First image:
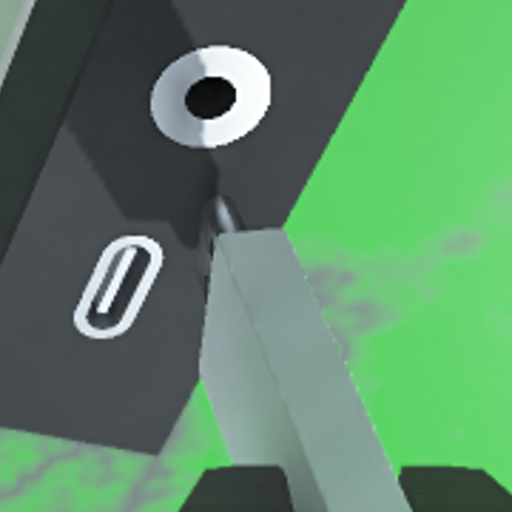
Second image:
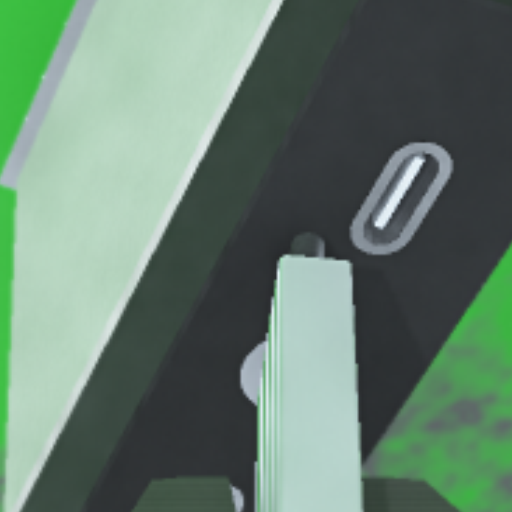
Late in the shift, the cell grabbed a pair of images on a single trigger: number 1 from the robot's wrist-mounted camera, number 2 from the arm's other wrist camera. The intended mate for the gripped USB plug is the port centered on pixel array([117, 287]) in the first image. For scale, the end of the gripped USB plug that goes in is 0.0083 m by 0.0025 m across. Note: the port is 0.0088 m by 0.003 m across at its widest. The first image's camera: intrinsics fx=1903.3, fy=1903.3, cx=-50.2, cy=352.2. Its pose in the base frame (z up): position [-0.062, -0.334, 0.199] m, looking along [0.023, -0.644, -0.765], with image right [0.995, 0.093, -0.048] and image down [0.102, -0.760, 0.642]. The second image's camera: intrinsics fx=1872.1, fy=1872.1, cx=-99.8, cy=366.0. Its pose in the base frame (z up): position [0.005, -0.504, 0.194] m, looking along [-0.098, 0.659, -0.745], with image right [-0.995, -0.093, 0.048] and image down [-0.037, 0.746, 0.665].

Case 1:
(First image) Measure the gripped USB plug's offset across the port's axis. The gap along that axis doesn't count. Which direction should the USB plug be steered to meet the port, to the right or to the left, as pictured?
It should be steered to the left.
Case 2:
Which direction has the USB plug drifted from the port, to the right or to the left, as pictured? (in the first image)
It has drifted to the right.
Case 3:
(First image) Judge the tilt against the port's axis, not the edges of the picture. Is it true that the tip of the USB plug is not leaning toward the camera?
No
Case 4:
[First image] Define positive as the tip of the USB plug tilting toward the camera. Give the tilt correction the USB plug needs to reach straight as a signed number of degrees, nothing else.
-3
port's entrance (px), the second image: (400, 199)
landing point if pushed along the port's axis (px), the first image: (209, 221)
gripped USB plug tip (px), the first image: (214, 236)
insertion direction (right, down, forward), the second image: [0.07, -0.64, 0.77]
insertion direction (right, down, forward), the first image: [-0.07, -0.67, 0.74]
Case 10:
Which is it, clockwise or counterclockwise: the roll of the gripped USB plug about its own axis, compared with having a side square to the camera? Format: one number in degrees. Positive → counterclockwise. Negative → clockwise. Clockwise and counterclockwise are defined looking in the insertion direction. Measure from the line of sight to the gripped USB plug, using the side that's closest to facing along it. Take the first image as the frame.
-22
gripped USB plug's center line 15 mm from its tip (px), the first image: (270, 374)
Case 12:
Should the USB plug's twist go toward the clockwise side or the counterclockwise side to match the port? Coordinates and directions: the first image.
clockwise
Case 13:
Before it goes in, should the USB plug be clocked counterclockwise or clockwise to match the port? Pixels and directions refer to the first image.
clockwise
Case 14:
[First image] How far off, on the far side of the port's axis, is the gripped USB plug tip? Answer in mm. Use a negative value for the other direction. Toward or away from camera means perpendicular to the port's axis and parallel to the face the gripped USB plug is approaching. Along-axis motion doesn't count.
-4.3
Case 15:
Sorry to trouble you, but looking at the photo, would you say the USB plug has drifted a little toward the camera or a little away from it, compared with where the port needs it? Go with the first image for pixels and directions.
toward
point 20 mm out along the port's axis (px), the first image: (156, 472)
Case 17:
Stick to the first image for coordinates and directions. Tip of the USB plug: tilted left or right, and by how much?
Left by 5°
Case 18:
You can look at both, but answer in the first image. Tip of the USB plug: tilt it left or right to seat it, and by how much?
Right by 5°
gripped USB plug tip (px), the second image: (302, 275)
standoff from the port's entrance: 1.8 mm
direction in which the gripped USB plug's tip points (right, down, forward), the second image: [0.16, -0.60, 0.78]
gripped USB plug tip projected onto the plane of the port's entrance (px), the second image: (300, 261)
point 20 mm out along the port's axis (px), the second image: (440, 367)
